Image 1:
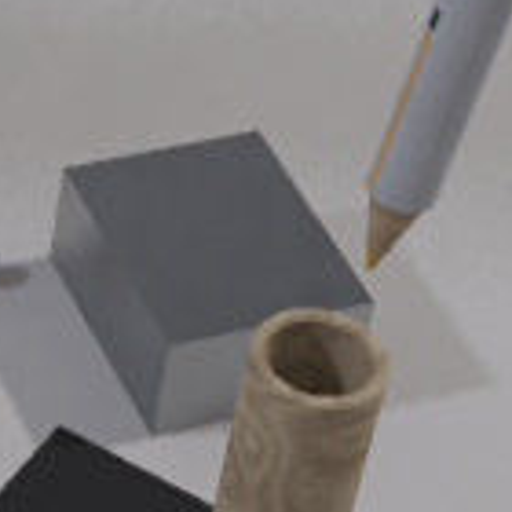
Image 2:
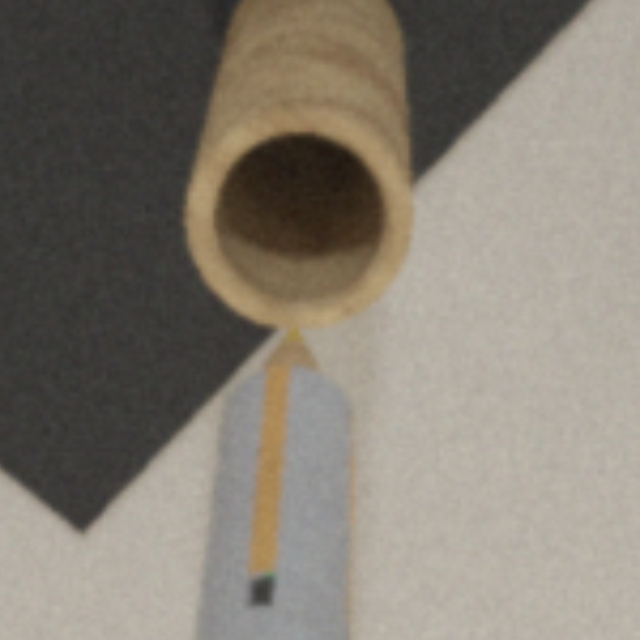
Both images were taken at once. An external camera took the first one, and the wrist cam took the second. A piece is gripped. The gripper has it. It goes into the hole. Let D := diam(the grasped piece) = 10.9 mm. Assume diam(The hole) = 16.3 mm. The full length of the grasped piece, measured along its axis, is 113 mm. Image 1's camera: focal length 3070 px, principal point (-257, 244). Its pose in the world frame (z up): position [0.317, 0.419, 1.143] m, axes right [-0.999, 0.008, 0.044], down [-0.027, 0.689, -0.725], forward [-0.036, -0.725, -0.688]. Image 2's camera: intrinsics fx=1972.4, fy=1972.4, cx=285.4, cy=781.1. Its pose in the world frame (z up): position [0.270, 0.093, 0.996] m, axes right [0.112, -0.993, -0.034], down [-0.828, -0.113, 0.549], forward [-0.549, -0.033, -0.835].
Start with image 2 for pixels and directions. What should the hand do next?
Tilt the piece's back end 6° nearer to the camera, pivoting on its leading end. Shift the piece 0.42 cm nearer to the camera. Then slide it straight in.
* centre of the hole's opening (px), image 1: (320, 355)
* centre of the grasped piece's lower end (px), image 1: (369, 268)
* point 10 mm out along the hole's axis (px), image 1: (331, 309)
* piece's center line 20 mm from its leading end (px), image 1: (409, 168)
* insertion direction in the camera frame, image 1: [-0.04, 0.72, 0.69]
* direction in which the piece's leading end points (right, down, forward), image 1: [-0.15, 0.72, 0.67]
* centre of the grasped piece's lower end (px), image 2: (294, 334)
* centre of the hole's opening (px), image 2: (299, 221)
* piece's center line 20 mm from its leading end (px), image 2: (286, 449)
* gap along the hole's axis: 1.82 cm
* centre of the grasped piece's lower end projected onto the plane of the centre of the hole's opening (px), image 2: (300, 265)
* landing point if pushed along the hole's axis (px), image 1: (347, 354)

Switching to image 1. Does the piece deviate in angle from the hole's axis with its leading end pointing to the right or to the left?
left
